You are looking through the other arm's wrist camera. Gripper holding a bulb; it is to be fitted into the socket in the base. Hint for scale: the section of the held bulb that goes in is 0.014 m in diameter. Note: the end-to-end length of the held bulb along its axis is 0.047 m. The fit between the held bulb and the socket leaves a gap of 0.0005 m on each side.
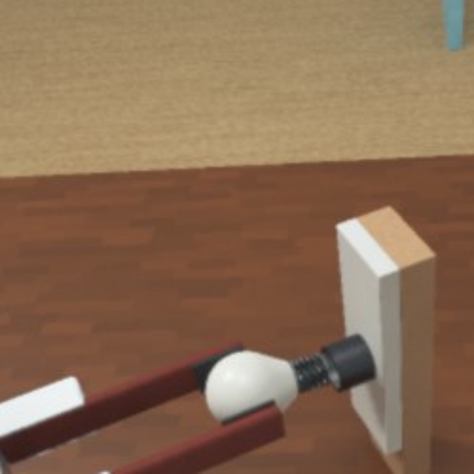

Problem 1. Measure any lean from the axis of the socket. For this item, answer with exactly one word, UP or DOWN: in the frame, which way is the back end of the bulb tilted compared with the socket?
UP
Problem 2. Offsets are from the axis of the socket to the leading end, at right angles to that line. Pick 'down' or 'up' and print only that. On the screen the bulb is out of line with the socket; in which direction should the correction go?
down
